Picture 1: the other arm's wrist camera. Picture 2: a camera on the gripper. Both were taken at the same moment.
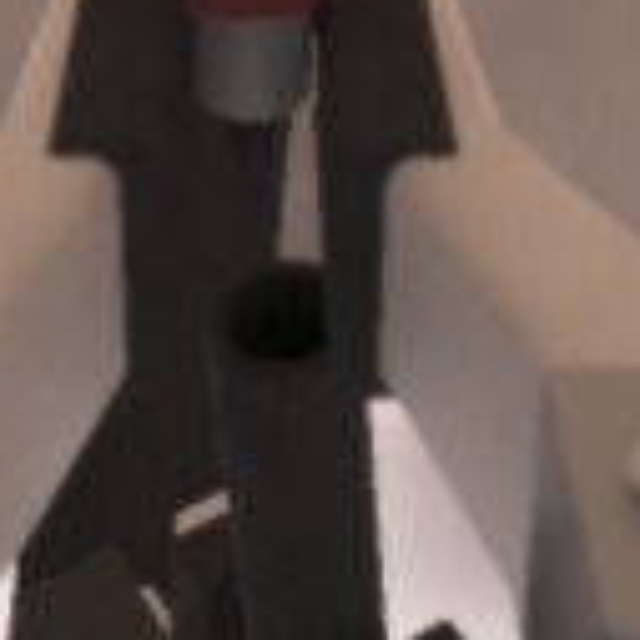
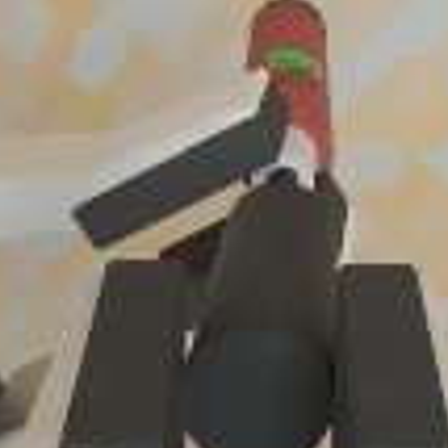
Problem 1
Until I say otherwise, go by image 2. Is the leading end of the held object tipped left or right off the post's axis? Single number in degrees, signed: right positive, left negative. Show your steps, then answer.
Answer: Leading end at x=281, y=234
50 mm back along its center line: x=258, y=389
If it were straight, that would be at x=274, y=426
The difference has a component of 17.6 px left
At about 9.95 px/mm, that's 17.6 / 9.95 = 1.8 mm
Its rear end leans asin(1.8 / 50) = 2° that way, so its leading end points right
Answer: +2

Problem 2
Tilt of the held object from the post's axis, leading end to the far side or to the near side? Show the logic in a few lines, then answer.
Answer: If it were straight, the held object would be seen about 23° from end-on
It's seen about 18° from end-on
Its rear end leans 23 - 18 = 5° to the near side, so its leading end points to the far side
Answer: Far side

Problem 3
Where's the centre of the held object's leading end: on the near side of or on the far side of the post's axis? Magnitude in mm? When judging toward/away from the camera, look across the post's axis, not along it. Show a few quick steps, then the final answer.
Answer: Image 2: leading end at x=281, y=234, post at x=282, y=201
Image 1: leading end at x=282, y=315, post at x=252, y=158
Let g be the gap along the axis, d the offset away from image 2's camera, and s the offset to the right in image 2
s ≈ 0.0 mm
In image 2 it looks 4.4 mm out along the axis: 0.36 g + 0.93 d = 4.4
In image 1 it looks 14.5 mm out along the axis: 0.76 g + 0.35 d - 0.55 s = 14.5
Solving: g = 20.6 mm, d = -3.2 mm
Answer: Near side, 3.2 mm
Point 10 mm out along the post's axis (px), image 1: x=252, y=244
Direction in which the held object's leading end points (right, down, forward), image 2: [0.04, -0.25, 0.97]
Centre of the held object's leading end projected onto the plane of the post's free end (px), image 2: x=282, y=180
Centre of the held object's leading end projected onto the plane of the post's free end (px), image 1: x=284, y=145
